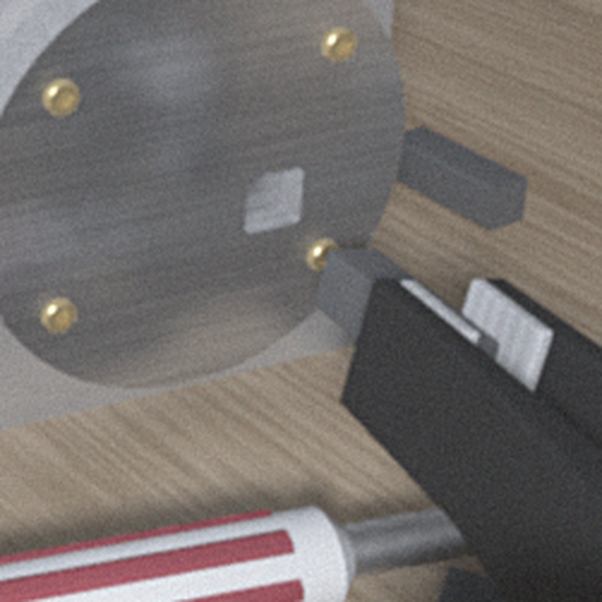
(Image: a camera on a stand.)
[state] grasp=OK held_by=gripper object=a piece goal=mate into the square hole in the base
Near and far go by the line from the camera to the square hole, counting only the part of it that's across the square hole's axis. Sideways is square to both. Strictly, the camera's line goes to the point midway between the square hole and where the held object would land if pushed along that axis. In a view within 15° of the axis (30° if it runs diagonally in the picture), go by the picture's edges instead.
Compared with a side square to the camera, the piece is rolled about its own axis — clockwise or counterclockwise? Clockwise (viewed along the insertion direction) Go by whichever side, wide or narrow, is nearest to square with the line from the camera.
counterclockwise
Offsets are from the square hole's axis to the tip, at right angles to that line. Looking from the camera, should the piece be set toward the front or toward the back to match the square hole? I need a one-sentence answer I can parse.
It should be set toward the front.
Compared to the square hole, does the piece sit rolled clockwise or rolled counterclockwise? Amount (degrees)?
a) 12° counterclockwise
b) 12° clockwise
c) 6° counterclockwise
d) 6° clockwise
b
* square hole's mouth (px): (274,200)
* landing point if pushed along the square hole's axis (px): (274,217)
